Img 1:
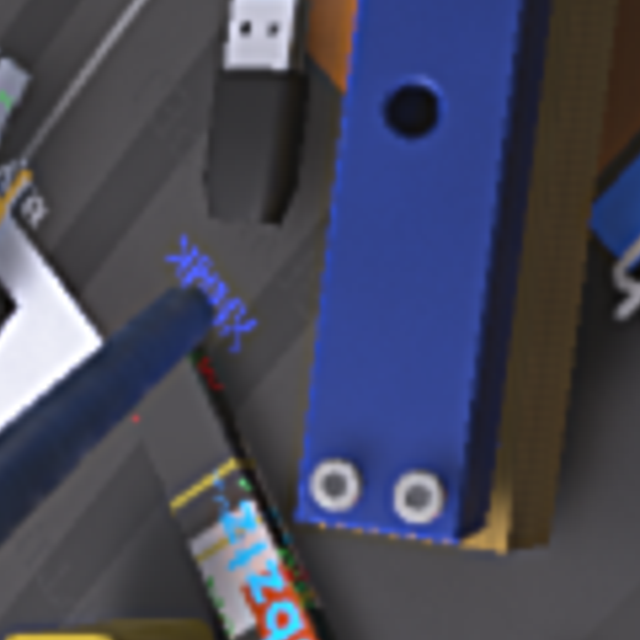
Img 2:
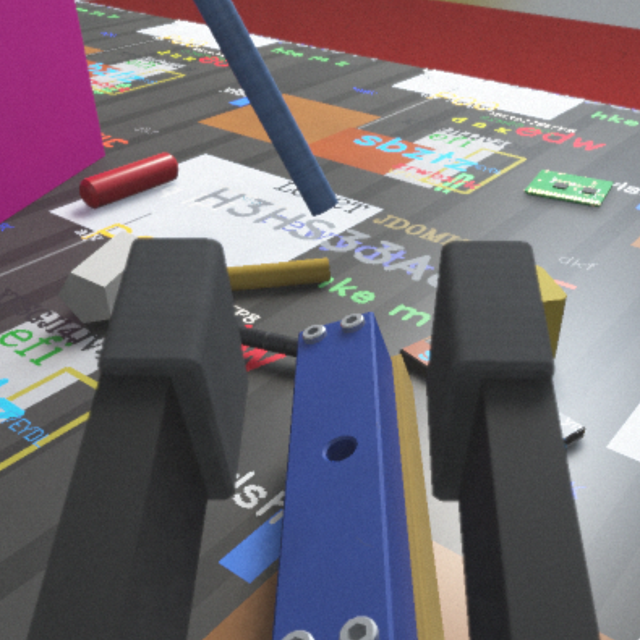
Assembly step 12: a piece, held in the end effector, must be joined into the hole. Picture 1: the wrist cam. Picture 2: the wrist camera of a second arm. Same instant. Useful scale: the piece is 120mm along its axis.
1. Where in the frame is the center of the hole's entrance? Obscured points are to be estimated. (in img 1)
(413, 108)

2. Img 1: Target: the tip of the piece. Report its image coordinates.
(185, 313)

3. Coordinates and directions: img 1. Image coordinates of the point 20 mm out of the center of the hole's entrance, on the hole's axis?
(372, 90)

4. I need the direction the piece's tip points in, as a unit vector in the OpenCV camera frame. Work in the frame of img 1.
[0.05, -0.31, 0.95]

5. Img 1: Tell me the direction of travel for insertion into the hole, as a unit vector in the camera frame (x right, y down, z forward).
[0.19, -0.13, 0.97]

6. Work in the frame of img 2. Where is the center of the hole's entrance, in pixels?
(339, 448)

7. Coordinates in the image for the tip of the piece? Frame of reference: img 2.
(325, 208)

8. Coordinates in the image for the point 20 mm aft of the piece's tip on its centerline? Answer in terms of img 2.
(277, 121)

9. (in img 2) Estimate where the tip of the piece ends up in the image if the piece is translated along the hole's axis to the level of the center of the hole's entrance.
(384, 362)

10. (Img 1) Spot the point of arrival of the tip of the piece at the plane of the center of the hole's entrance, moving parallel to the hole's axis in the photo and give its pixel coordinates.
(301, 312)

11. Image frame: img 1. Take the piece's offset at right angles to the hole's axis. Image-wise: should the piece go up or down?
Up

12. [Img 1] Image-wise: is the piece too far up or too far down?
Too far down

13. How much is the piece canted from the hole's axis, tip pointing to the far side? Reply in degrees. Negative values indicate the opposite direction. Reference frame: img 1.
10.2

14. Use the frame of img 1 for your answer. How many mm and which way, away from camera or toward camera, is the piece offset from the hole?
9 mm away from the camera.

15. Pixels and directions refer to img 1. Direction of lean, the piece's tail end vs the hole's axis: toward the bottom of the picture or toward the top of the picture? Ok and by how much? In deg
Down, 8.8°

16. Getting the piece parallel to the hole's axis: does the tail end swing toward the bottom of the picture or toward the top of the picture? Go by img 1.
Up
